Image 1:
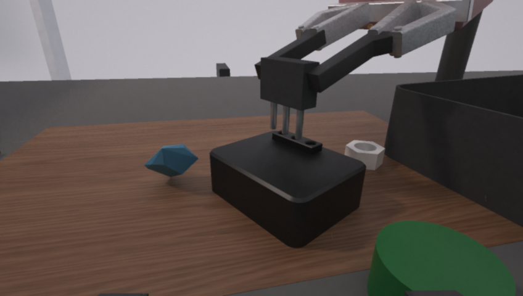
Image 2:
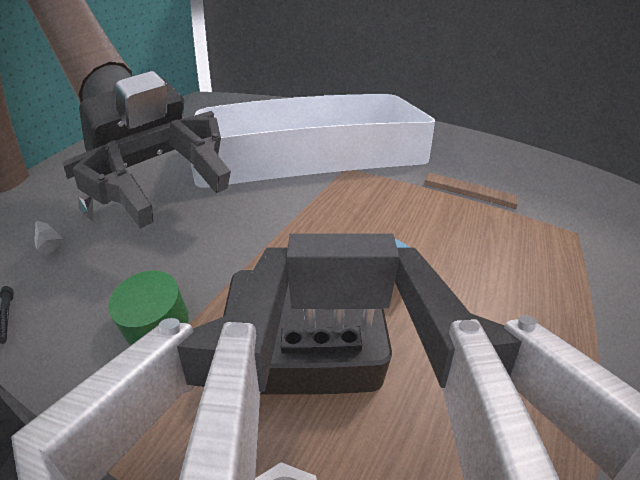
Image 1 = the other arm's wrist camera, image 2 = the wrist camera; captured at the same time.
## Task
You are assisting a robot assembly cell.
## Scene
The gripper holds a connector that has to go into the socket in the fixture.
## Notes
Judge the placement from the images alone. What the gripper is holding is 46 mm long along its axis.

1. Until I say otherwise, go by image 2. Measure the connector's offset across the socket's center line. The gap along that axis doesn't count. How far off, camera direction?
3.3 mm too far from the camera.
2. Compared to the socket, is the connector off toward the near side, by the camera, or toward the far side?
Toward the far side, 3.3 mm.
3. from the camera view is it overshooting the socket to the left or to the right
to the right
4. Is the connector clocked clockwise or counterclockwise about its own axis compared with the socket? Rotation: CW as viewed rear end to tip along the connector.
clockwise
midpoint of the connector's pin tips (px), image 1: (285, 133)
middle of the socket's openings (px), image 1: (296, 137)
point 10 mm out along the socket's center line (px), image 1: (297, 123)
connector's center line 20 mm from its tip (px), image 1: (286, 103)
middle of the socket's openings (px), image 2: (321, 336)
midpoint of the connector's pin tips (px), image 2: (338, 328)
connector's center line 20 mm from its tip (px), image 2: (340, 297)
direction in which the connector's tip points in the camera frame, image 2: [0.01, 0.79, 0.61]
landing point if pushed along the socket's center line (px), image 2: (337, 330)
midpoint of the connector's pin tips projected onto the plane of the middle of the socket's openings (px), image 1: (285, 135)
